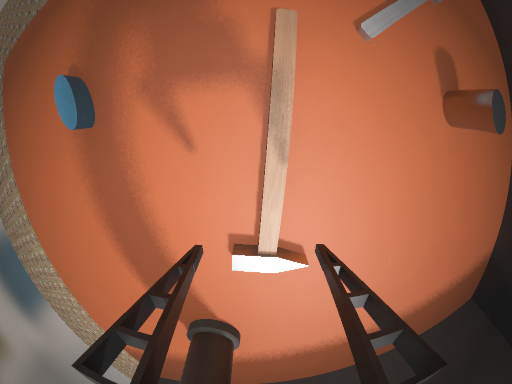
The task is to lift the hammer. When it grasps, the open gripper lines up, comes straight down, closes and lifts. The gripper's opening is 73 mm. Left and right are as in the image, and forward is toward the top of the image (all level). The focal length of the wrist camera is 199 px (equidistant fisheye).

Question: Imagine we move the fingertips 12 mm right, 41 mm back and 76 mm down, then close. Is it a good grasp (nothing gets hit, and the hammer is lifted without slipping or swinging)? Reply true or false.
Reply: true

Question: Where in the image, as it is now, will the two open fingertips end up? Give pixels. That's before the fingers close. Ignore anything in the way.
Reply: [235, 240] and [303, 239]

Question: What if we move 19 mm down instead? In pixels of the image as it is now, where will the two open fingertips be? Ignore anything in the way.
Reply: [209, 234] and [309, 233]

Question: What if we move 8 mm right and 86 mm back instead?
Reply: [226, 324] and [307, 322]
